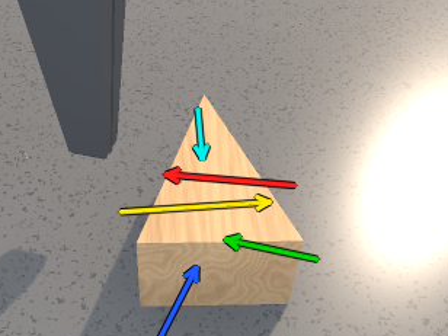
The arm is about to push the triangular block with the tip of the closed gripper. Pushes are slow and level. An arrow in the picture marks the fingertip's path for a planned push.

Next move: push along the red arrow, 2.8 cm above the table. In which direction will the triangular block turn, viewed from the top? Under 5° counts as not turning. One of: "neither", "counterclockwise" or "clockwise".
counterclockwise
